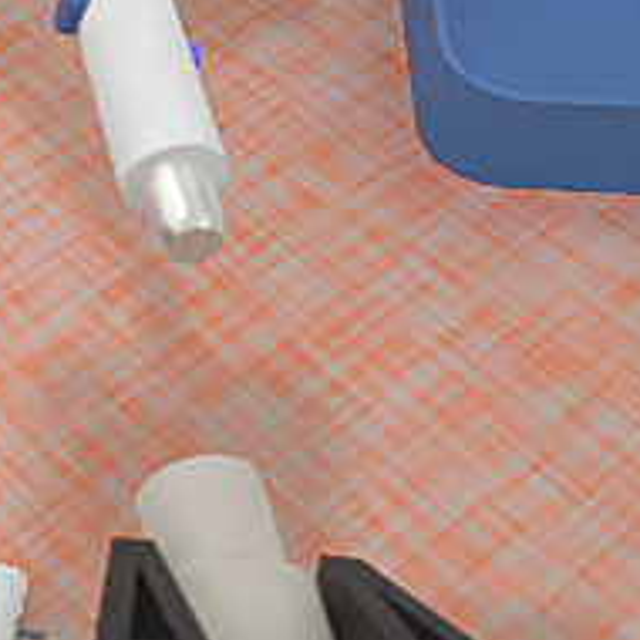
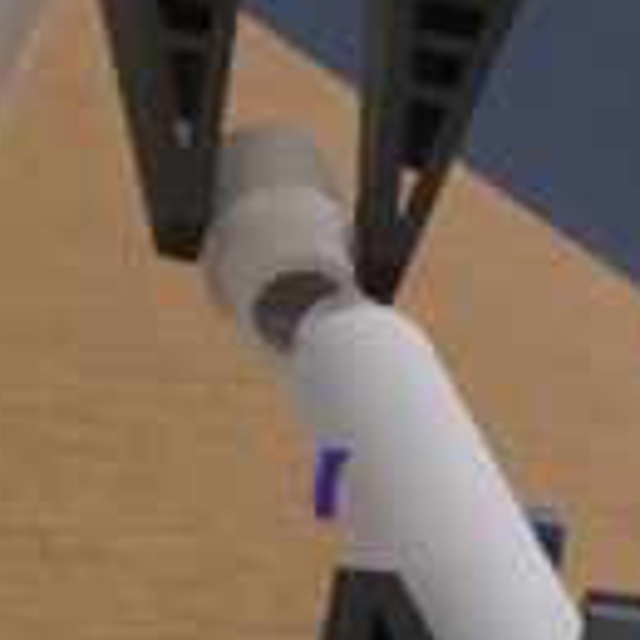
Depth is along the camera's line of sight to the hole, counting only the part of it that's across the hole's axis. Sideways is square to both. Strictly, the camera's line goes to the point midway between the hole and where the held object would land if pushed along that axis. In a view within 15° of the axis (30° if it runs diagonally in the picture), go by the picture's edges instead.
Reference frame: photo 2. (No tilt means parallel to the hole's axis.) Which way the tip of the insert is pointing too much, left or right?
It points too much to the left.
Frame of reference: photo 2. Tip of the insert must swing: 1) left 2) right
2
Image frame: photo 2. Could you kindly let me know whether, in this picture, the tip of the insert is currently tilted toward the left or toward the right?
The tip is tilted toward the left.
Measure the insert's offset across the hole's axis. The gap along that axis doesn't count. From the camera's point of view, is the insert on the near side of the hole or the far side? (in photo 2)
The near side.
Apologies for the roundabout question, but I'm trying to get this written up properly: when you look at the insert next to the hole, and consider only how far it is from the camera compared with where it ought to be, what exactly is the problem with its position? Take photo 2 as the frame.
It's too close to the camera
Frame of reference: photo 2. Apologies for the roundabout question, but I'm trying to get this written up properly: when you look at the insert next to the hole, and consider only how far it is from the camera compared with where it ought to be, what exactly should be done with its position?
Move it farther from the camera
